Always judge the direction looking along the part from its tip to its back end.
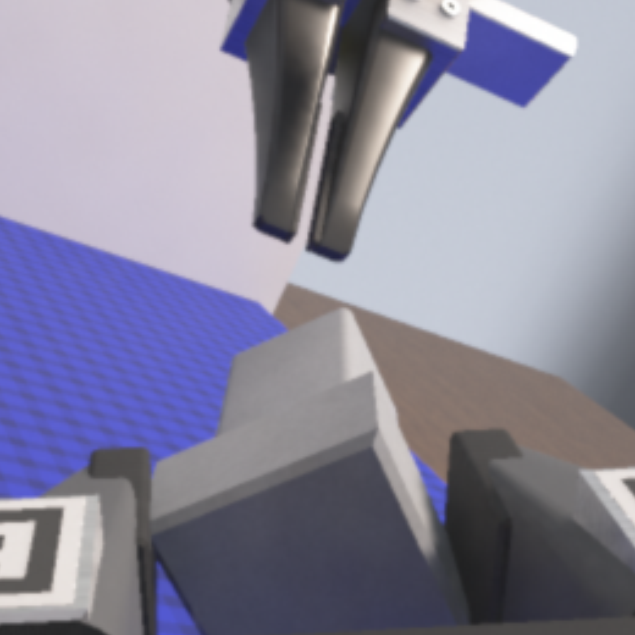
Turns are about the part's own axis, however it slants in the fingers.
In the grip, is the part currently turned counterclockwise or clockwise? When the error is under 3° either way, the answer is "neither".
clockwise
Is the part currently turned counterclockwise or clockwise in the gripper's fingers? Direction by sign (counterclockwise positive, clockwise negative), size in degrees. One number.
-25
